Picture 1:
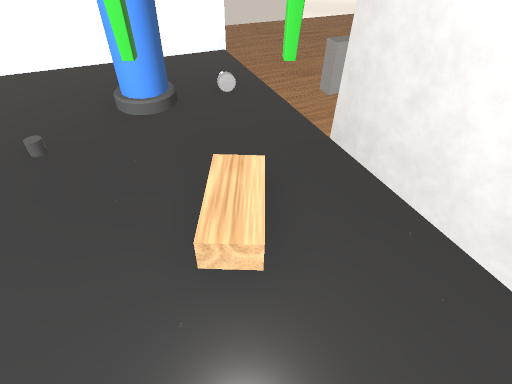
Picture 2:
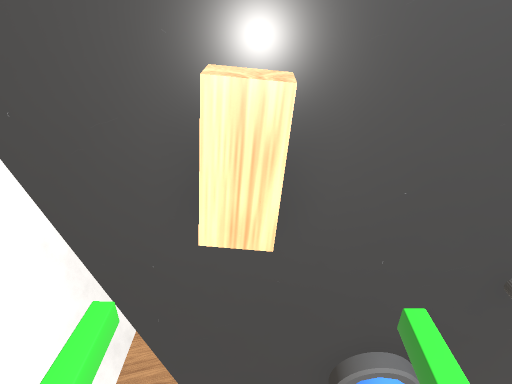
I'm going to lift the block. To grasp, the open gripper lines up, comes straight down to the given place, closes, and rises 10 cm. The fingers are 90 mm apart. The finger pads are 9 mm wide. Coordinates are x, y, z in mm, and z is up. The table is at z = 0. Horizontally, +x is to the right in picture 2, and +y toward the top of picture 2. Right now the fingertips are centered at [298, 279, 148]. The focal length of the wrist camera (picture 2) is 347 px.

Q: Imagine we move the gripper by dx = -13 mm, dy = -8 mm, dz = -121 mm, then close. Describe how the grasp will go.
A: It's held firmly, and lifts cleanly.
